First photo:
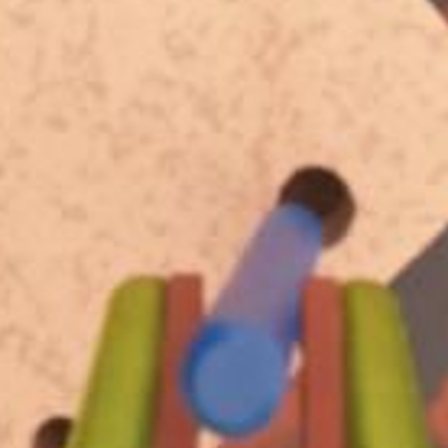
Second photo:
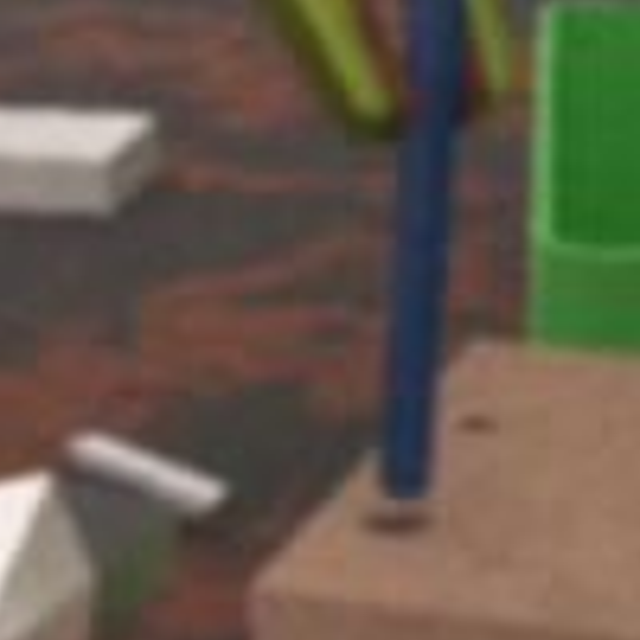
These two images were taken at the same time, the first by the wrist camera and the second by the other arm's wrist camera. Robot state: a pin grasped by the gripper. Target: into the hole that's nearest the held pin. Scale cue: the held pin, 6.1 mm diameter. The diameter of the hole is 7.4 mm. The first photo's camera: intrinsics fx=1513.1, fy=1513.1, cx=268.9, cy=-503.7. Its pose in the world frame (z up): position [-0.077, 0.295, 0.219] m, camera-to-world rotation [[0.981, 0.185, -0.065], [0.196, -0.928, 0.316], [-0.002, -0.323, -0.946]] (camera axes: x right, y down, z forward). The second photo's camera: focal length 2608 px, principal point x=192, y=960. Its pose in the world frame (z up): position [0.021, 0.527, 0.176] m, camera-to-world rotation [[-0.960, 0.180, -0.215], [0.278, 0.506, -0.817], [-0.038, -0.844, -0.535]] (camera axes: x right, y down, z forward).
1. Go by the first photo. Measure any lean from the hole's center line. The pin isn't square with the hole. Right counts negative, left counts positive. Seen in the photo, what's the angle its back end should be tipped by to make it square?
-3.9°
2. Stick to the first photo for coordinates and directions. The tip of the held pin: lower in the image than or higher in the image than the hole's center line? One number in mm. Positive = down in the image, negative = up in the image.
2.4
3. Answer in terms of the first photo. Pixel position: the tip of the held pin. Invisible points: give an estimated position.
x=289, y=238
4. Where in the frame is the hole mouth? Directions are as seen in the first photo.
x=315, y=207
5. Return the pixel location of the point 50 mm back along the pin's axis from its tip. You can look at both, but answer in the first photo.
x=242, y=356
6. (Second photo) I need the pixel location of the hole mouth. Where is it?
x=395, y=522
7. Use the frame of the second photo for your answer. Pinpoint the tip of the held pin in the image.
x=403, y=494
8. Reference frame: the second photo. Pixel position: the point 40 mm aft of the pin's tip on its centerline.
x=428, y=118
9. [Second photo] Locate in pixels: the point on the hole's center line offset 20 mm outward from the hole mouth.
x=396, y=343
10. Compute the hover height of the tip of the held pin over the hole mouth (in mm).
1.9 mm
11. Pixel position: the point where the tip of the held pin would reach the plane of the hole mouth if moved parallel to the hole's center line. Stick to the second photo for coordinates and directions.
x=403, y=510
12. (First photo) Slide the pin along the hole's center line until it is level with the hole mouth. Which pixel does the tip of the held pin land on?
x=289, y=235
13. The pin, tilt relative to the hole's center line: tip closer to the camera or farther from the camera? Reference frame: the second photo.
Closer
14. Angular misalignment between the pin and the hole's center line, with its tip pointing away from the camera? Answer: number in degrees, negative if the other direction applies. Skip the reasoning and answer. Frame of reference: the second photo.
-2.2
